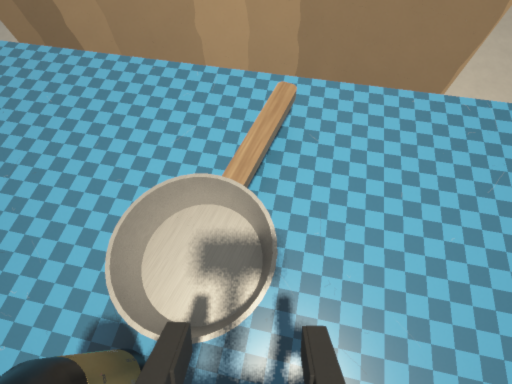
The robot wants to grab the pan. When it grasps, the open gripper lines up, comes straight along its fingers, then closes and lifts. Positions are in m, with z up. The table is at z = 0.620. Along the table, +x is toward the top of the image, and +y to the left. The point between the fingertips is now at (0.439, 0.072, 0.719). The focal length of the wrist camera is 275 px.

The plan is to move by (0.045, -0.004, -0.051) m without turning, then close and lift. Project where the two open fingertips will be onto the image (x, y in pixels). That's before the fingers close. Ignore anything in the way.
(219, 266) and (293, 268)

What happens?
It slips out of the fingers as they lift.

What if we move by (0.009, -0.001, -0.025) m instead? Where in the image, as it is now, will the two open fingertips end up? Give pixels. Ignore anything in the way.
(205, 318) and (297, 320)

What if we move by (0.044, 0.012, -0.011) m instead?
(183, 254) and (273, 256)

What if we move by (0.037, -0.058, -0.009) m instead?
(300, 264) and (395, 266)

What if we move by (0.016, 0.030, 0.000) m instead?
(137, 303) and (240, 305)

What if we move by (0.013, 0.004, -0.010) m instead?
(191, 310) and (289, 313)
